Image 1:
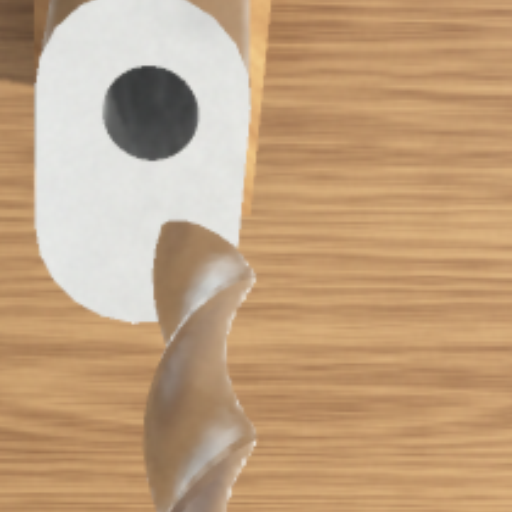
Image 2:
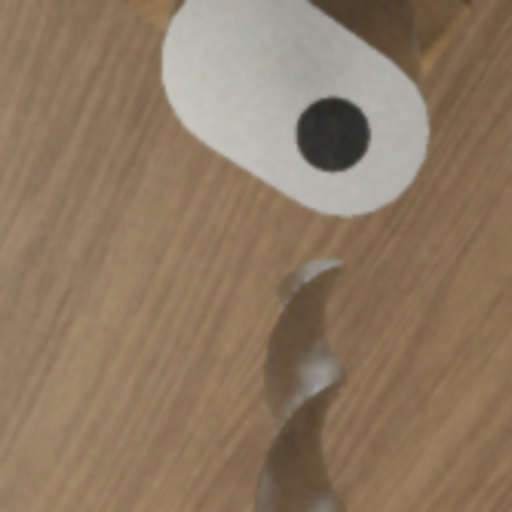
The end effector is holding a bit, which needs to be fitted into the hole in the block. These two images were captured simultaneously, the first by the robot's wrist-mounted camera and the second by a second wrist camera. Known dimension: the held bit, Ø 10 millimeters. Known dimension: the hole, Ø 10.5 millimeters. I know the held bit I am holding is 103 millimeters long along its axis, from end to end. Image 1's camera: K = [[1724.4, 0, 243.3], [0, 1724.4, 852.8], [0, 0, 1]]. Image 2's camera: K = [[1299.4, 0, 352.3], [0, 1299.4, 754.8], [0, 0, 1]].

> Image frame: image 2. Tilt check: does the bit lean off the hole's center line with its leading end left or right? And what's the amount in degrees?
Right, 1°
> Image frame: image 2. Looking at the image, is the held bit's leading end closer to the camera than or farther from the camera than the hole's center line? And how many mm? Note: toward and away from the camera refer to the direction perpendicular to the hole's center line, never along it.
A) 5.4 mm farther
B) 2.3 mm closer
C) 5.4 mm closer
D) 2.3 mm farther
A
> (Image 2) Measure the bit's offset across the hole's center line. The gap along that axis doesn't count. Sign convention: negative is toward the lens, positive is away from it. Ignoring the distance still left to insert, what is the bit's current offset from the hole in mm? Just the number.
5.4
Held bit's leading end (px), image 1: (205, 251)
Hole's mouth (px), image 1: (150, 114)
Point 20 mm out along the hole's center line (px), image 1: (143, 207)
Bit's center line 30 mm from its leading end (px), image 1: (200, 439)
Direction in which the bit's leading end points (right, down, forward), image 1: [0.00, -0.77, 0.64]
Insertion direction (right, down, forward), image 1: [0.00, -0.75, 0.66]
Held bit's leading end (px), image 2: (309, 280)
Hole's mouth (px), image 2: (333, 135)
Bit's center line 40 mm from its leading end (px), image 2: (301, 478)
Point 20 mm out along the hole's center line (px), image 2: (334, 209)
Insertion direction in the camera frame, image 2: [-0.02, -0.77, 0.63]
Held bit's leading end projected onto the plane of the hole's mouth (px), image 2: (309, 173)
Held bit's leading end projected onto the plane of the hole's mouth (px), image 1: (209, 117)
